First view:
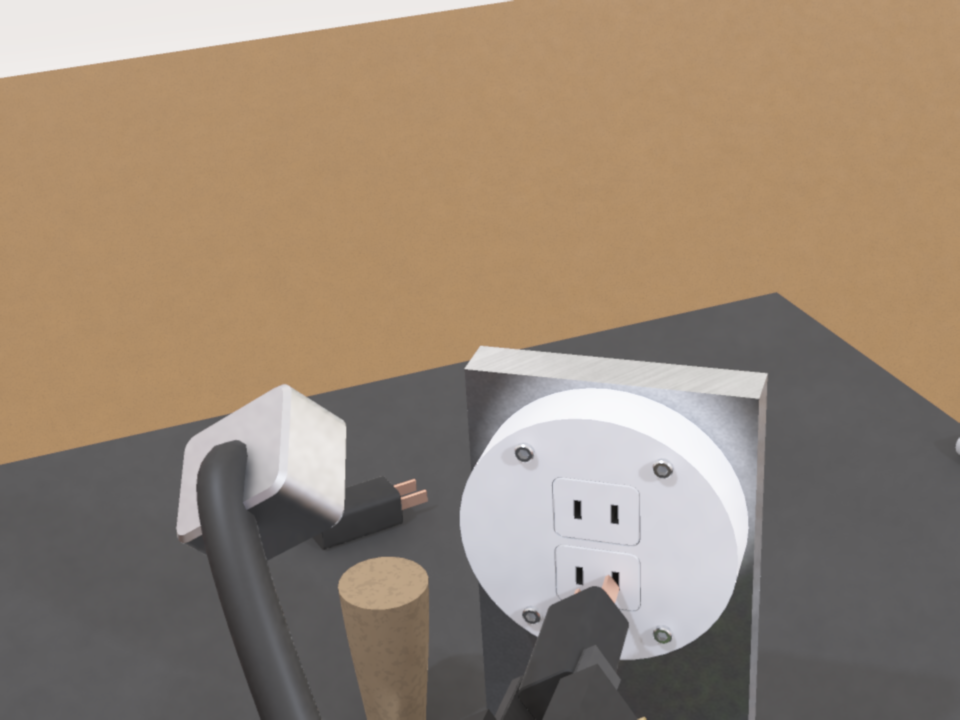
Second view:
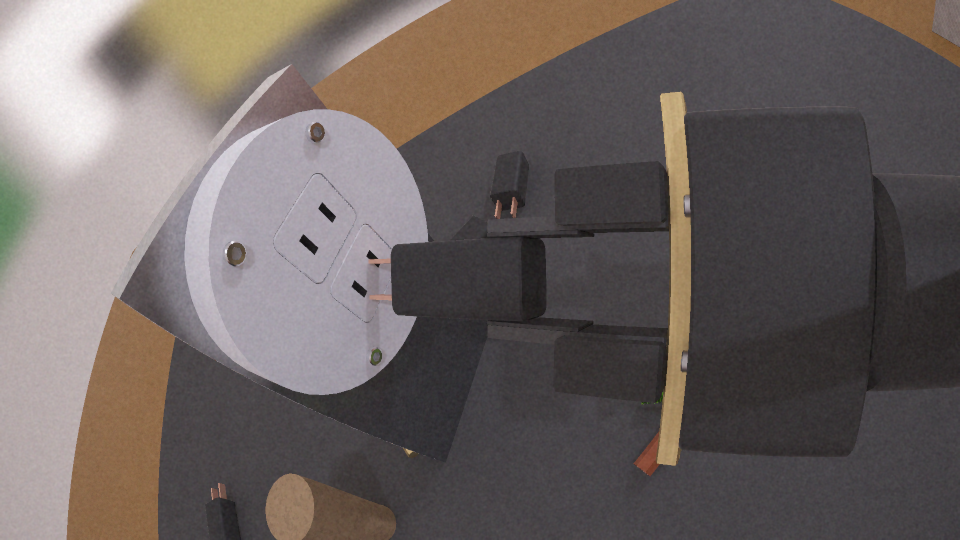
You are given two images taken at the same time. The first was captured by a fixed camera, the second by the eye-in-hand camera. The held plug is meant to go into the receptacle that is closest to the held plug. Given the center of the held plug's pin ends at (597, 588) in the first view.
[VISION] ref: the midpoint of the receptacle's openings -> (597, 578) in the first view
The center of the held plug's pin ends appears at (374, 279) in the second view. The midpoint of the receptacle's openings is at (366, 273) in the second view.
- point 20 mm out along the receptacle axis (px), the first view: (582, 612)
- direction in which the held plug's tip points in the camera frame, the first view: [0.25, -0.46, 0.85]
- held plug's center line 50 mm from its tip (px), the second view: (498, 278)
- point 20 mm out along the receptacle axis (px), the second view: (409, 276)
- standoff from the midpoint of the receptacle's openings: 0.6 mm
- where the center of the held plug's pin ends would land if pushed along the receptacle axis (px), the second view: (373, 279)
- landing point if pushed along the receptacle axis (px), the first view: (598, 587)

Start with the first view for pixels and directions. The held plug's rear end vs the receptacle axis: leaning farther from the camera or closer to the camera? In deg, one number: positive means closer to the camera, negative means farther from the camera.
1

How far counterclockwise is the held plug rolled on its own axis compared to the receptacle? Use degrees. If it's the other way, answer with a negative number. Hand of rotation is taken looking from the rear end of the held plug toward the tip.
34

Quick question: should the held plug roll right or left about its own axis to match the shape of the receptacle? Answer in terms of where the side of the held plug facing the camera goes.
right

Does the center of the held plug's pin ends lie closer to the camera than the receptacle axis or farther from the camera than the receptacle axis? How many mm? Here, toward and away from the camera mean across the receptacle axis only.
farther, 3.5 mm

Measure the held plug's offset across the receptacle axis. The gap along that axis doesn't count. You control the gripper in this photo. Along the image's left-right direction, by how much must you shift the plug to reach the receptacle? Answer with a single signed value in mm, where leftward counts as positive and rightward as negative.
+1.4 mm

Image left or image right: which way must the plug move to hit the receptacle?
Image left

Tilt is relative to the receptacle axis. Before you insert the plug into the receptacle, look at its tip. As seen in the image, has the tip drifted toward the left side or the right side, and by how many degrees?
The left side, 3 degrees
